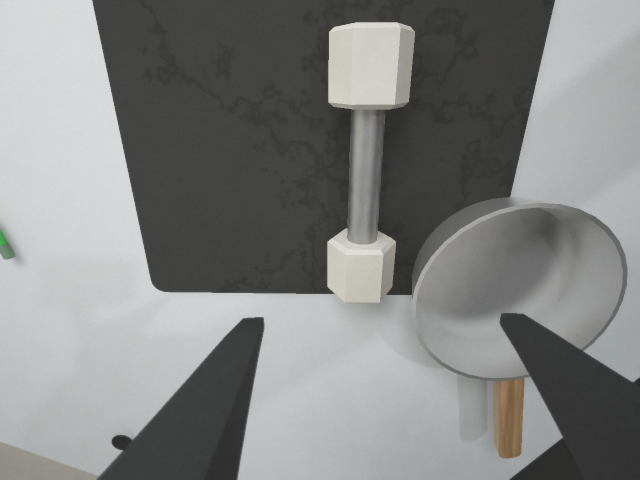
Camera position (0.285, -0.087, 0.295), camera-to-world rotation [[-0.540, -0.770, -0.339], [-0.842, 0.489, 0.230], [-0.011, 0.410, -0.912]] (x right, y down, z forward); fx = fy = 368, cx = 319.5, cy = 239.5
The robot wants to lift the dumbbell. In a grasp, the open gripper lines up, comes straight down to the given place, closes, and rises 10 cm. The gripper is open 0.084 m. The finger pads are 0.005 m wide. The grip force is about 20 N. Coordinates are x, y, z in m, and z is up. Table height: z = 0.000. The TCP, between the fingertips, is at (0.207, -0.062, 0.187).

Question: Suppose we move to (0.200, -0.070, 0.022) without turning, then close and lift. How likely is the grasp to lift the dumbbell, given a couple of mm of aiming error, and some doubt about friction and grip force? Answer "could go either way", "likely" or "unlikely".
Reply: could go either way

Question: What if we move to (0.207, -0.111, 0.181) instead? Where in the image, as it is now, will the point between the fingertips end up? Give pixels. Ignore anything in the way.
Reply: (507, 246)

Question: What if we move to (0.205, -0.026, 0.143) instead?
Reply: (306, 299)
